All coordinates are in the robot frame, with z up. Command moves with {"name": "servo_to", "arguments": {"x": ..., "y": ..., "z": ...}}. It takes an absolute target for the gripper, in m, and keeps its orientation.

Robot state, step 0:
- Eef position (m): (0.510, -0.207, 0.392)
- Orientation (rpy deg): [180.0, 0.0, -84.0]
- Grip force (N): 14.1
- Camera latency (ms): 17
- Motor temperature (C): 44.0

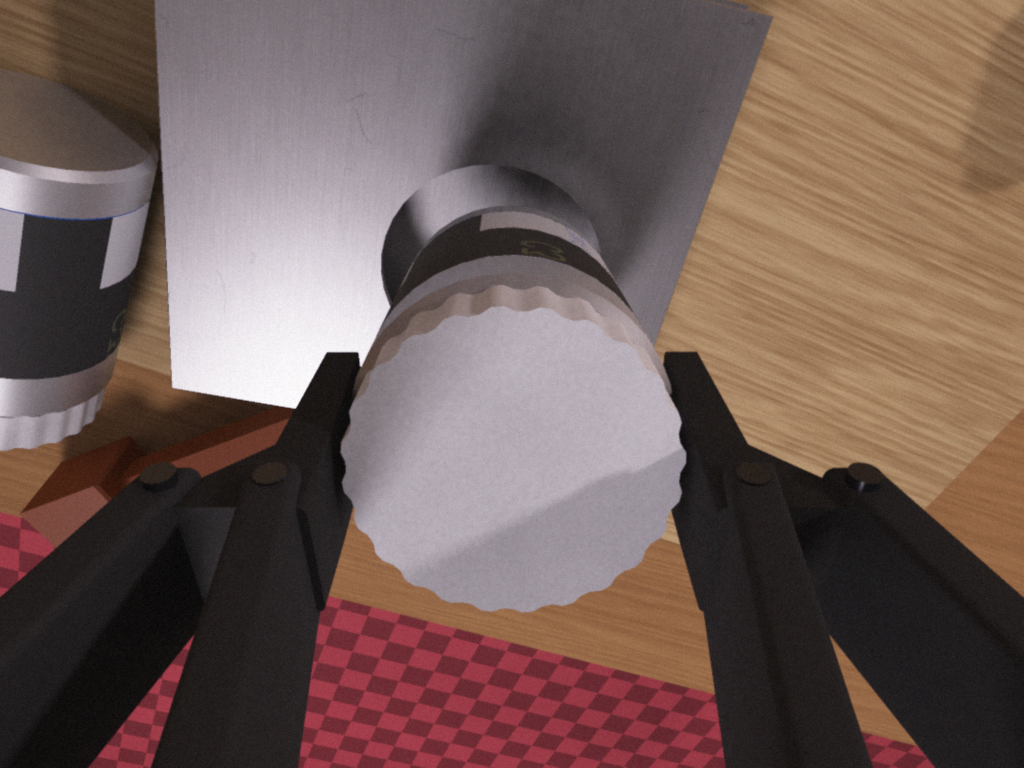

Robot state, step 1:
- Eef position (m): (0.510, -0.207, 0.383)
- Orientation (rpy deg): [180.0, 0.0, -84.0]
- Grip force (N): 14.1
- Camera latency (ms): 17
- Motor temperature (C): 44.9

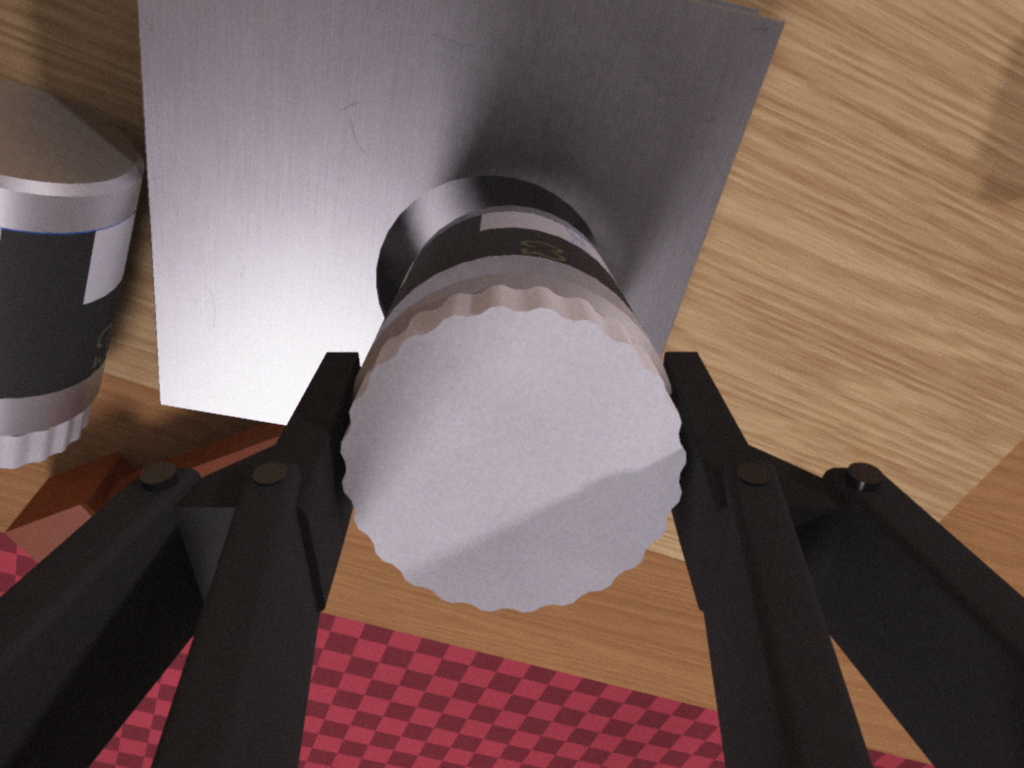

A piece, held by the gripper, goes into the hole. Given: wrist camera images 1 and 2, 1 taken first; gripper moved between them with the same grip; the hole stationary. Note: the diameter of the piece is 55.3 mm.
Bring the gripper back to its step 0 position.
{"name": "servo_to", "arguments": {"x": 0.510, "y": -0.207, "z": 0.392}}
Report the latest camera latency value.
17 ms
